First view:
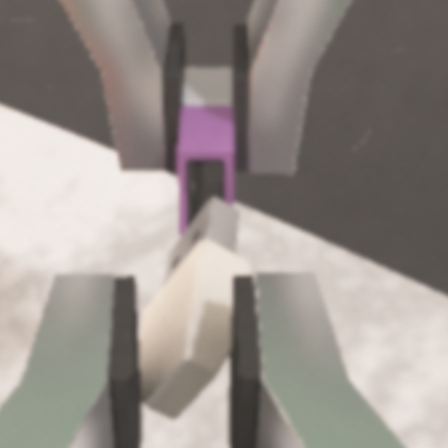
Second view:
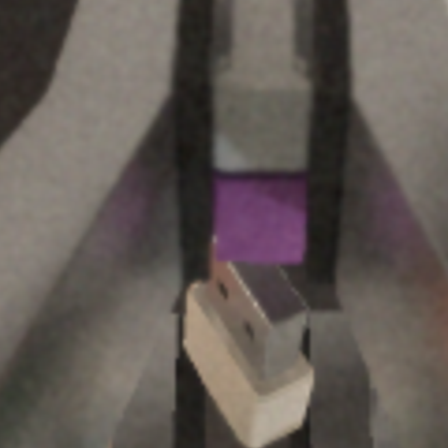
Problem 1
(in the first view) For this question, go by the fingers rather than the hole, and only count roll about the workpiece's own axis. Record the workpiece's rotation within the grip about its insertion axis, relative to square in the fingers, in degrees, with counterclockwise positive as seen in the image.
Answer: -31°
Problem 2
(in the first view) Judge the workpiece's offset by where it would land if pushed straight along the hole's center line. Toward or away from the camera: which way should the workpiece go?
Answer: Away from the camera
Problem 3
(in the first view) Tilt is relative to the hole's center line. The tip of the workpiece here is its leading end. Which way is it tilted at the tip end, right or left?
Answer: right
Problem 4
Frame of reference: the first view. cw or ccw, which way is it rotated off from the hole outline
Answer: cw
